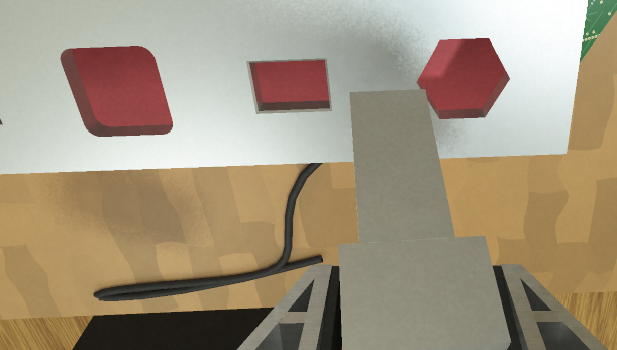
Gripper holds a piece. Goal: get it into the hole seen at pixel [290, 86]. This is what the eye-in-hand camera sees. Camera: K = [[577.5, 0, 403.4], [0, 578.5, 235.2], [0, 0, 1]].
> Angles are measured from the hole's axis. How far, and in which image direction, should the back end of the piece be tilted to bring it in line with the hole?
9° to the left

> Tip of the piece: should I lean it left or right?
Right.

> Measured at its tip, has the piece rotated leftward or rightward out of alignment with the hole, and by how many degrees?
Leftward, 9°

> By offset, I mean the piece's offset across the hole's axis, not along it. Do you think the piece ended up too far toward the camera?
Yes

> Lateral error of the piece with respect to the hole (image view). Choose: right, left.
Right

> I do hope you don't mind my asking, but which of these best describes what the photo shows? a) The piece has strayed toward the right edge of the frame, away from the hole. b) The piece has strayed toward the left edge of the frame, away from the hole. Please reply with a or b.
a

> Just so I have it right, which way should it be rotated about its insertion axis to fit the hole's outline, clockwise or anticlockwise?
Anticlockwise

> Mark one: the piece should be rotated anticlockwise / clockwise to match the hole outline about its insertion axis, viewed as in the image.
anticlockwise

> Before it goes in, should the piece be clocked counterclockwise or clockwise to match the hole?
counterclockwise

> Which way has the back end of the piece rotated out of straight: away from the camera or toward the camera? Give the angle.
Away from the camera, 14°

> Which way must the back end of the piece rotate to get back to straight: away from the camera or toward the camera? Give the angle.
Toward the camera, 14°
